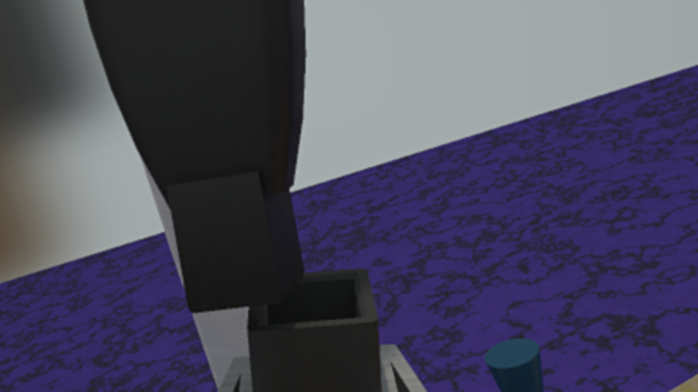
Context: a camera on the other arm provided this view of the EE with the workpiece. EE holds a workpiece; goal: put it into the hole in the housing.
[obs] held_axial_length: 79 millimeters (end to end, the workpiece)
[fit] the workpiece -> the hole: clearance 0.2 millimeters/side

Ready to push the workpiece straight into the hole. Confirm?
No. Tilt the workpiece's tail end 6 degrees to the right and 11 degrees toward the viewer, pivoting on its leading end. Roll it 14 degrees anticlockwise, as seen from its tail end. Shift the workpiece 7.3 mm to the right and 3.7 mm away from the viewer. Then push it straight in.
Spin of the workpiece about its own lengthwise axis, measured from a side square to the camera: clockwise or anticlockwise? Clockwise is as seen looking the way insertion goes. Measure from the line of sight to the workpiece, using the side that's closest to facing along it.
clockwise
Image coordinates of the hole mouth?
(310, 297)
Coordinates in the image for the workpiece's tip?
(249, 294)
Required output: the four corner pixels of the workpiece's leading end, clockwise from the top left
(192, 313), (222, 287), (302, 277), (280, 302)
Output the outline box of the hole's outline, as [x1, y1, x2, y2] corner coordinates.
[263, 274, 361, 323]
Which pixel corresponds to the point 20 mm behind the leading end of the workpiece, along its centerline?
(219, 126)
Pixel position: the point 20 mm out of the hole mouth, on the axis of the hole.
(299, 139)
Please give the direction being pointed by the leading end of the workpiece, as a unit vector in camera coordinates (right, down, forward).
[0.18, 0.98, -0.01]
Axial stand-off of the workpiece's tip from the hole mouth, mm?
2.8 mm
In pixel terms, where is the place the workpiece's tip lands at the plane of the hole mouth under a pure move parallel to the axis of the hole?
(251, 317)
